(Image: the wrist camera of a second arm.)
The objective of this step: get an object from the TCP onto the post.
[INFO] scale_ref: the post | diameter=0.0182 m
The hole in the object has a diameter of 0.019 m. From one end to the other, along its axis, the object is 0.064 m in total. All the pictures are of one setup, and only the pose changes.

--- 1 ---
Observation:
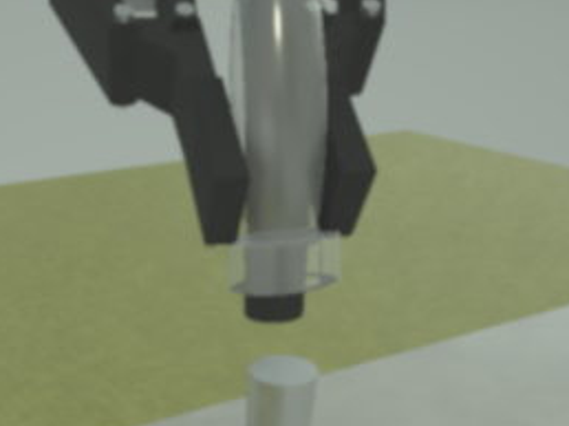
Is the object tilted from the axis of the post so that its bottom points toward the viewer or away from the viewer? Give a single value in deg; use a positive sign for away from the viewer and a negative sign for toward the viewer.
-9
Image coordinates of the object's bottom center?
(283, 283)
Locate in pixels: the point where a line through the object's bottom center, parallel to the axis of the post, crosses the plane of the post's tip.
(276, 360)

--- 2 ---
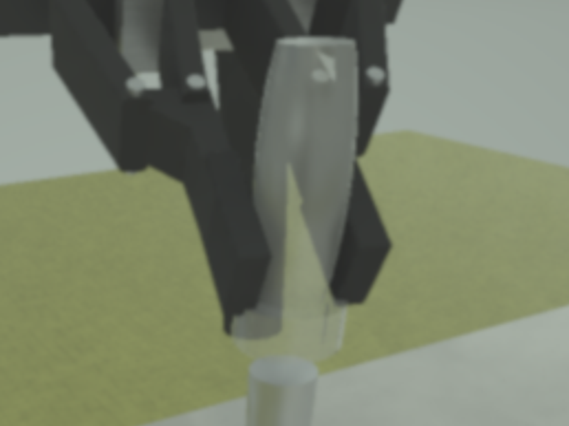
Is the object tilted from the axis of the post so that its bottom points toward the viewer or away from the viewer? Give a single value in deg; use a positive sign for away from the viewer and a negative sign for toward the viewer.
0
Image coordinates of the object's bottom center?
(286, 340)
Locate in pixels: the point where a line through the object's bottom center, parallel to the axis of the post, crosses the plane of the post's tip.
(283, 369)

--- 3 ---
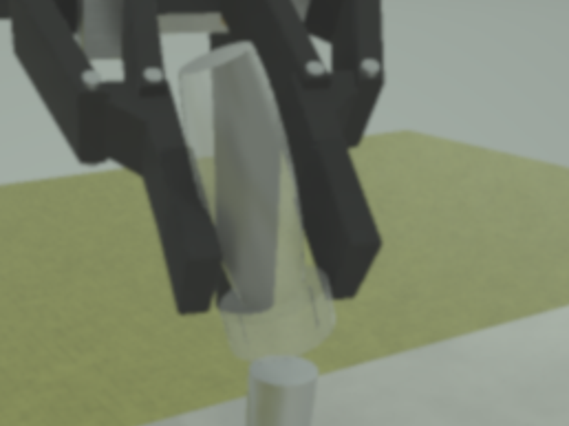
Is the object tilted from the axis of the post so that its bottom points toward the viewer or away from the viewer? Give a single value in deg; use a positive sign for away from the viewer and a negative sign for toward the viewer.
7
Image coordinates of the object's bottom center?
(281, 332)
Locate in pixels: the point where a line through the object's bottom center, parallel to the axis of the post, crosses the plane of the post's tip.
(279, 363)

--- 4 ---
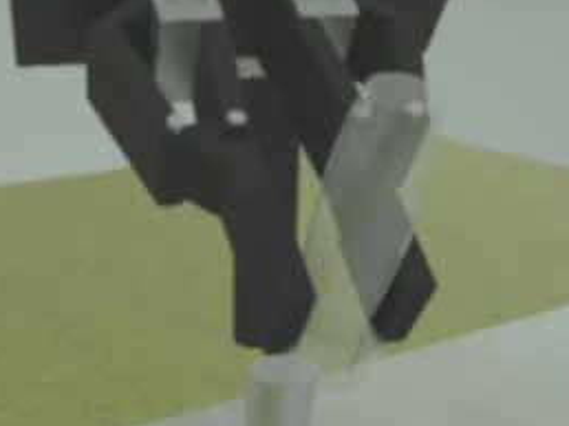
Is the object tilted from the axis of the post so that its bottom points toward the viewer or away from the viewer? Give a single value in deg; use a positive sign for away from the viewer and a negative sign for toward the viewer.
15
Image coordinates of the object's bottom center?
(316, 356)
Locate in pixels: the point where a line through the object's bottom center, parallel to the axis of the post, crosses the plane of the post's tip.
(314, 374)

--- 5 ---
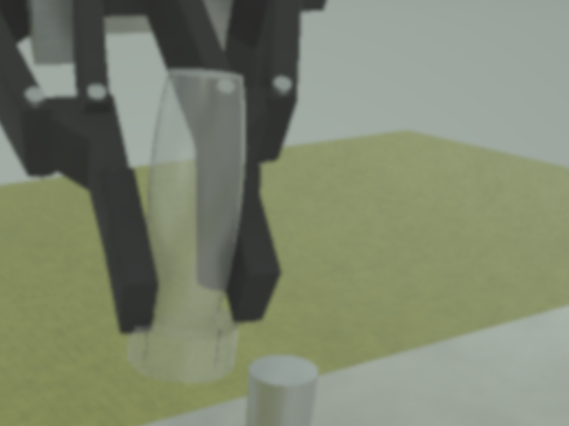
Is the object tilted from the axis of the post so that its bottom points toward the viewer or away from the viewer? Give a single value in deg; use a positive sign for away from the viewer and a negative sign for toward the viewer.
-2
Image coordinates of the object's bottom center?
(180, 360)
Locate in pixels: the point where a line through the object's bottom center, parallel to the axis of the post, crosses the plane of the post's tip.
(180, 370)

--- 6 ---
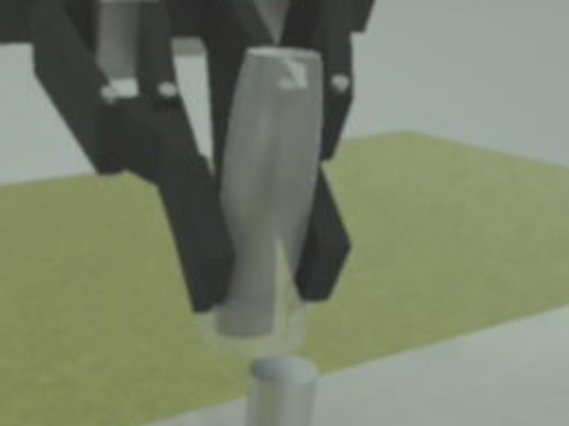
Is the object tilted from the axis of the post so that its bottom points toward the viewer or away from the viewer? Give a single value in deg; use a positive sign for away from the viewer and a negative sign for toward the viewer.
0
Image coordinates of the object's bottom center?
(250, 335)
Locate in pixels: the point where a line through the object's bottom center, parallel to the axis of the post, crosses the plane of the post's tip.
(249, 354)

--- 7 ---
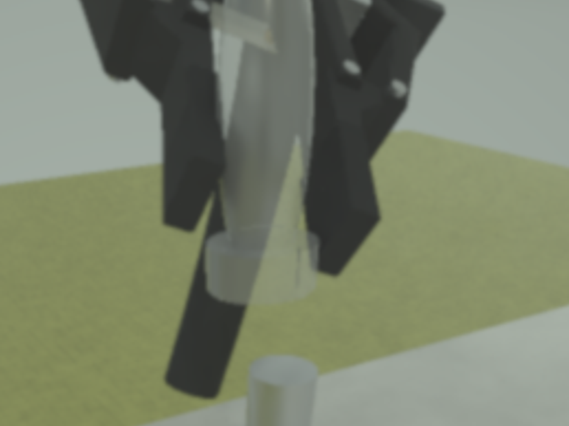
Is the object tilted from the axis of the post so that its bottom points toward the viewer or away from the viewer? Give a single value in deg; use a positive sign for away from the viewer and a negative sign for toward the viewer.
-1
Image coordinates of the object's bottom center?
(260, 286)
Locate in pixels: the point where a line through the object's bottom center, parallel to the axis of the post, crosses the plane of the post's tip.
(255, 355)
